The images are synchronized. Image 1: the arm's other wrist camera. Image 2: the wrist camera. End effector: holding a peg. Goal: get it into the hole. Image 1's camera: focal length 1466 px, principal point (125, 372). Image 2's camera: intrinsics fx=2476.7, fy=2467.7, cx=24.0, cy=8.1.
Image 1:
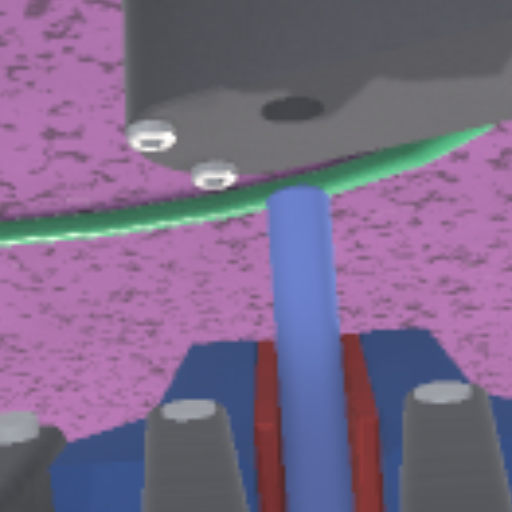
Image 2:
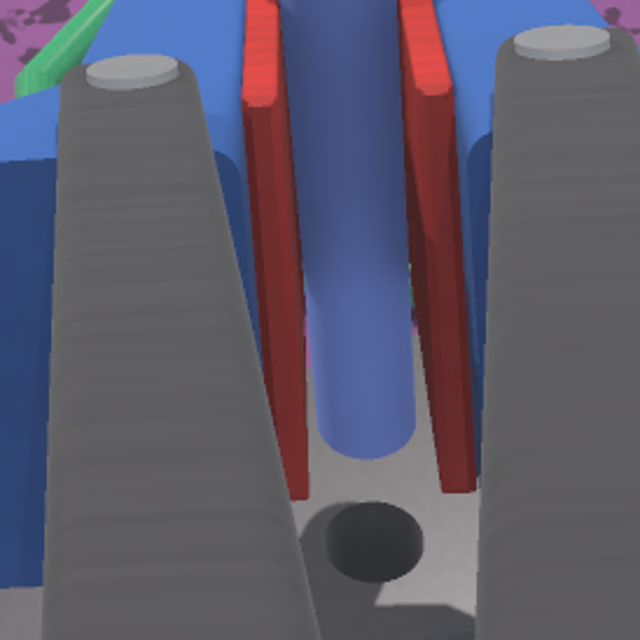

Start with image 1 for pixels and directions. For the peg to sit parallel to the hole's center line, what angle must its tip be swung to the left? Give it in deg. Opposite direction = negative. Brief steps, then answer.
Tip at (297, 194)
30 mm back along its center line: (316, 457)
If it were straight, that would be at (311, 459)
The difference has a component of 5.8 px to the right
At about 9.47 px/mm, that's 5.8 / 9.47 = 0.6 mm
Its rear end leans asin(0.6 / 30) = 1° that way, so its tip points to the left
Answer: -1
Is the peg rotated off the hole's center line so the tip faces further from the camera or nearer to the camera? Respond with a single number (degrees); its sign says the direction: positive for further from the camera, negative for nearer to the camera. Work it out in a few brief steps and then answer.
If it were straight, the peg would be seen about 71° from end-on
It's seen about 69° from end-on
Its rear end leans 71 - 69 = 2° nearer to the camera, so its tip points further from the camera
Answer: 2
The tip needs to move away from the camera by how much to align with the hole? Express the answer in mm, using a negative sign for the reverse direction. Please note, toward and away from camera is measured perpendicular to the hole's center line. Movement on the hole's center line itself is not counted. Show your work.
Image 1: tip at (297, 194), hole at (292, 110)
Image 2: tip at (366, 424), hole at (373, 541)
Let g be the gap along the axis, d the offset away from image 1's camera, and s the offset to the right in image 1
s ≈ 0.1 mm
In image 1 it looks 9.3 mm out along the axis: 0.92 g + 0.38 d = 9.3
In image 2 it looks 8.1 mm out along the axis: 0.6 g + 0.8 d - 0.02 s = 8.1
Solving: g = 8.6 mm, d = 3.7 mm
Answer: -3.7
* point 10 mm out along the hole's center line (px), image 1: (296, 195)
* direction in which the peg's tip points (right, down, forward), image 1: [-0.04, -0.97, 0.24]
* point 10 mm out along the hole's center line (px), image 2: (370, 453)
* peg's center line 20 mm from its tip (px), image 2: (353, 234)
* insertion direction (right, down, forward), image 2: [0.11, 0.75, 0.65]
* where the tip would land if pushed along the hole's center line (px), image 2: (369, 499)
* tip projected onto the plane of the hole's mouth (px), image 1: (293, 122)
